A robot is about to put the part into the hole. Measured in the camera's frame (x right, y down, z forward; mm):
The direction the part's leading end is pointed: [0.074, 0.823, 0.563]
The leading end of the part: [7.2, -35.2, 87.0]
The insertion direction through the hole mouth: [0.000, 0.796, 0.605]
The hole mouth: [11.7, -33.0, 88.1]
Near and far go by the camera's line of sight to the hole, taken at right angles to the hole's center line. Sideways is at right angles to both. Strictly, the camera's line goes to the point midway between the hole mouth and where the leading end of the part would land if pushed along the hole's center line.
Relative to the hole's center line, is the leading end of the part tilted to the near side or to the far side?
Near side
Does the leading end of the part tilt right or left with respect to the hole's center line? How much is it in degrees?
Right, 4.5°
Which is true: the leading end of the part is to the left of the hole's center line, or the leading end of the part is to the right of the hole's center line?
Left
